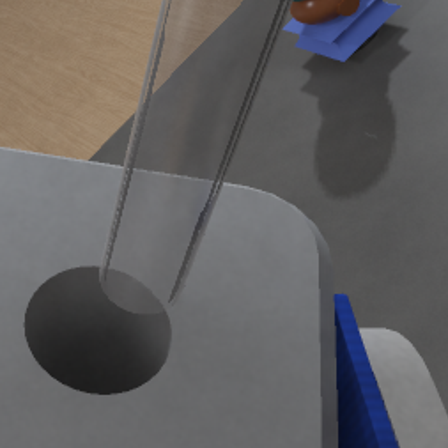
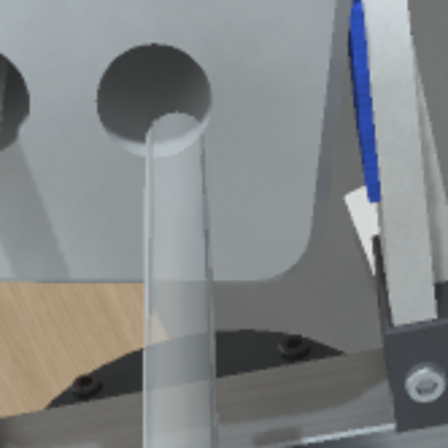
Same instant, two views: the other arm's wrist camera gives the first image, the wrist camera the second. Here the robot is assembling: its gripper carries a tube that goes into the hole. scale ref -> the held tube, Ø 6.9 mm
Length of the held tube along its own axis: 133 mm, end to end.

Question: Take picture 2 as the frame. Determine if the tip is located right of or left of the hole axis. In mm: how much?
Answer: 3 mm right

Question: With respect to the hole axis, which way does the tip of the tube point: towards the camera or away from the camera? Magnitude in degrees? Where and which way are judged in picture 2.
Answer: 0°
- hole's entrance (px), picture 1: [97, 327]
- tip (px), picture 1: [141, 278]
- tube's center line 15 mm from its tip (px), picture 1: [177, 160]
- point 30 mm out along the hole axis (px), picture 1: [153, 90]
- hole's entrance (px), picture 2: [154, 102]
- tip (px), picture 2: [176, 143]
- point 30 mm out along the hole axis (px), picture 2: [151, 264]
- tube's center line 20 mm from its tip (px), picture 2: [178, 253]
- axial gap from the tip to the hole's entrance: 9 mm
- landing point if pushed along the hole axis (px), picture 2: [176, 100]
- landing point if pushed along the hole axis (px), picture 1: [126, 330]
